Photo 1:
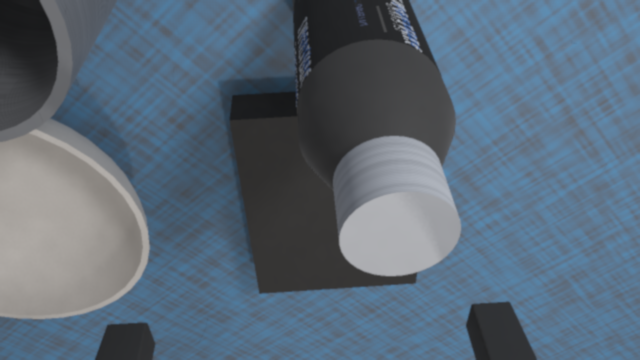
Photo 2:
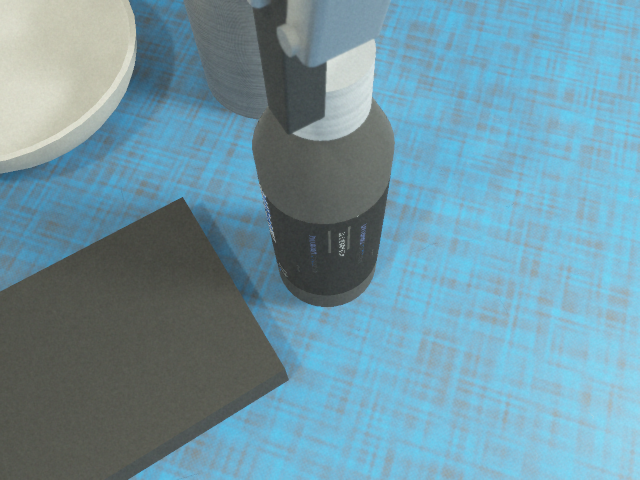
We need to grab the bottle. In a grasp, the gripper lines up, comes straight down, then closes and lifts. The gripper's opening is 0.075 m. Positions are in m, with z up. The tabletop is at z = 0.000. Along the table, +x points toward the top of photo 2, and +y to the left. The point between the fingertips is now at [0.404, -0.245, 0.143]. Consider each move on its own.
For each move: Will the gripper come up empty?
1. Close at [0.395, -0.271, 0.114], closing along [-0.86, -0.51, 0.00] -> No.
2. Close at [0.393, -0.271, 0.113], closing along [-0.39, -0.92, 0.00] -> No.
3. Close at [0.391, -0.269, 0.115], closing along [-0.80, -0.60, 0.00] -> No.
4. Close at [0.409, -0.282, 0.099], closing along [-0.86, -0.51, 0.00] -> Yes.
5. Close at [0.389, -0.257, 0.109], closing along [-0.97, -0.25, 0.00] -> Yes.
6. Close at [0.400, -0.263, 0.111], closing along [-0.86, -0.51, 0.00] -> No.
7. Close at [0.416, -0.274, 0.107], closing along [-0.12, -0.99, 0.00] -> Yes.
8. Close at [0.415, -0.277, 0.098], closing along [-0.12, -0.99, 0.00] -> Yes.
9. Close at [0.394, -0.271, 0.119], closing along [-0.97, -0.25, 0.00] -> No.
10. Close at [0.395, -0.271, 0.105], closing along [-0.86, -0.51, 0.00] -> No.
